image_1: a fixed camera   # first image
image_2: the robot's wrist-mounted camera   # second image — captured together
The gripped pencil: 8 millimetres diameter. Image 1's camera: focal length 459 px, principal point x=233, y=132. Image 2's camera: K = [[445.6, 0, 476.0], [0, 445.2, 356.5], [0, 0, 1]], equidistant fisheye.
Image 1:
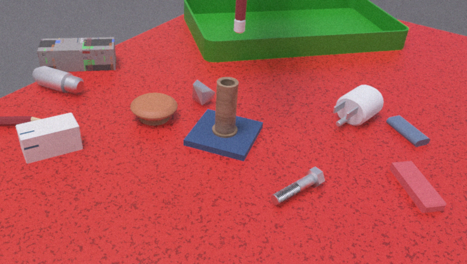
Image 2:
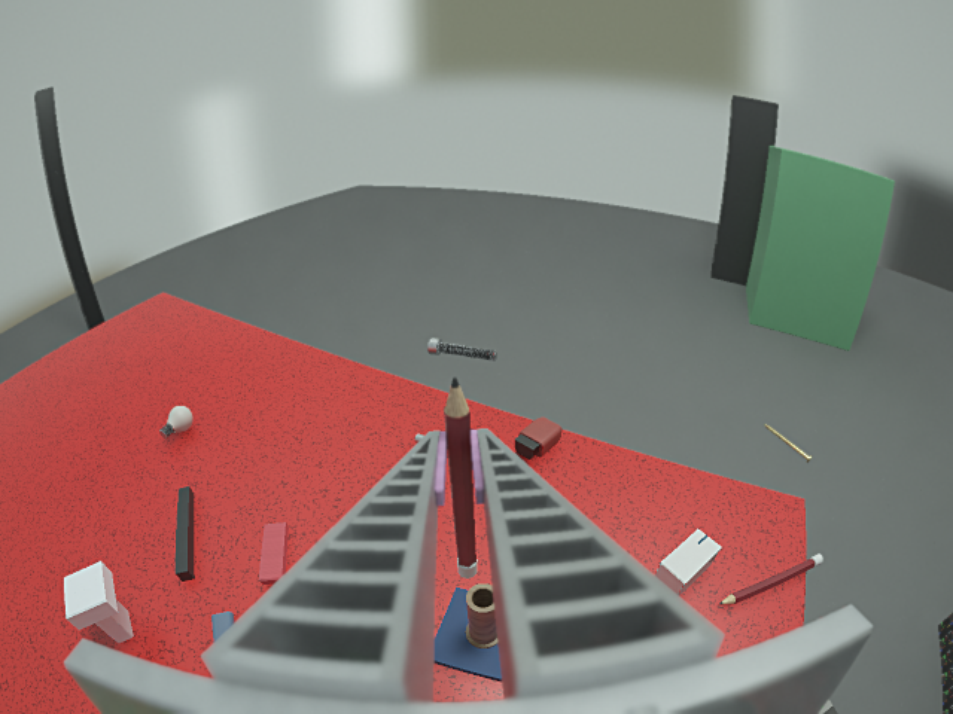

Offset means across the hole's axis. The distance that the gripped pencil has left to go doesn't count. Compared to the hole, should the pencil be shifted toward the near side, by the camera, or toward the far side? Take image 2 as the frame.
Toward the far side, 7 mm.

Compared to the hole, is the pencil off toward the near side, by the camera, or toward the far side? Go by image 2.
Toward the near side, 7 mm.

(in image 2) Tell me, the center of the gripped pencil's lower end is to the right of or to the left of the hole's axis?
left

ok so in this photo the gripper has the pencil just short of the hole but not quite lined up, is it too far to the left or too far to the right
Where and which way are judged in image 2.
too far to the left

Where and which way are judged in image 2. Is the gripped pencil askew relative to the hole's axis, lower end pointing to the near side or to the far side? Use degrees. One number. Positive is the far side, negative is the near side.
0.0
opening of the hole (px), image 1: x=227, y=82
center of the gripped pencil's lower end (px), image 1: x=239, y=31
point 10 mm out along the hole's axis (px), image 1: x=228, y=70
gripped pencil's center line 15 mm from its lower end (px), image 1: x=240, y=11
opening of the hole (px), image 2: x=483, y=597
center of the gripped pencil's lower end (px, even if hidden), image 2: x=467, y=571
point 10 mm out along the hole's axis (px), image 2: x=482, y=588
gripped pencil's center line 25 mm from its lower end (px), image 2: x=465, y=537
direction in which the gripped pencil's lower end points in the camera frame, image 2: [0.02, 0.86, 0.52]
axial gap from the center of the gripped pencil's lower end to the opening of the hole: 38 mm
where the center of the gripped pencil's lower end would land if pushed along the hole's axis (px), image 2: x=470, y=611
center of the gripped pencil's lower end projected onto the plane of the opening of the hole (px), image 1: x=235, y=77

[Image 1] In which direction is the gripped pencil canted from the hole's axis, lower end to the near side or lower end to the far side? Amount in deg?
0.0 deg
